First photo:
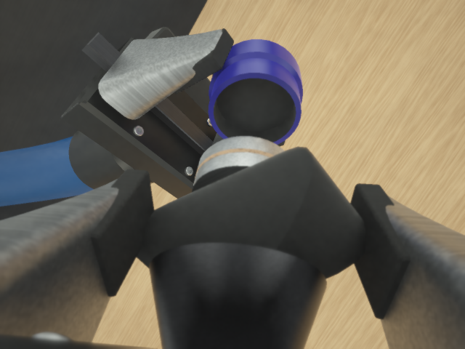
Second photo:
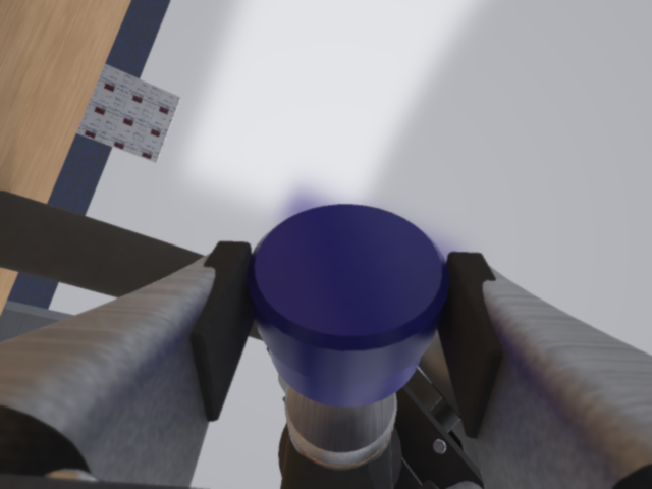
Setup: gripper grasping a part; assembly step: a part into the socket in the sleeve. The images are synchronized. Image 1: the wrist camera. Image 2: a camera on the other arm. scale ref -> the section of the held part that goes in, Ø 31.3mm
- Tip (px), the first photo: (246, 170)
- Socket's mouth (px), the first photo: (254, 115)
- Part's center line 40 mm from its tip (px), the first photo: (234, 299)
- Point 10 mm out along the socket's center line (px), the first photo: (253, 132)
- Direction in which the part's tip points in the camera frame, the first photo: [0.09, -0.76, 0.65]
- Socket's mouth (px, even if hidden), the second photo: (344, 332)
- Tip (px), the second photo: (340, 395)
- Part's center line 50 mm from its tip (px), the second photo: (339, 463)
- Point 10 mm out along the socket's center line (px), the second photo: (344, 355)
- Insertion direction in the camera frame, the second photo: [0.00, -0.74, -0.67]
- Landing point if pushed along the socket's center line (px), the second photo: (342, 339)
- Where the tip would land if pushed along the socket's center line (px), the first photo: (250, 119)
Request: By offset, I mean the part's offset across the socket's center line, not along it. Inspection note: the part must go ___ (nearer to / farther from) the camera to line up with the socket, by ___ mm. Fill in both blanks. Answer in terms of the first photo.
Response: Nearer to, 1.6 mm
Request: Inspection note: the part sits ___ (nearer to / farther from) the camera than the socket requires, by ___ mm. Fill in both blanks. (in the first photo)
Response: Farther from, 1.6 mm
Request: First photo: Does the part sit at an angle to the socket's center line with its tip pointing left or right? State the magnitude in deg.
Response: Right, 1°
